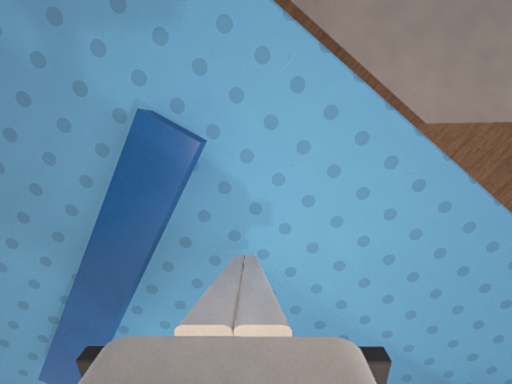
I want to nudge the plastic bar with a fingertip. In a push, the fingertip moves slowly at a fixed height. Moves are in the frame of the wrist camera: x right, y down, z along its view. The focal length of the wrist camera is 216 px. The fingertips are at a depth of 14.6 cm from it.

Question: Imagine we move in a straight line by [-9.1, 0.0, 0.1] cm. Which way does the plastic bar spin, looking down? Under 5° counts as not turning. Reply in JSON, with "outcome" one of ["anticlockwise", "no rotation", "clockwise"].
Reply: {"outcome": "anticlockwise"}
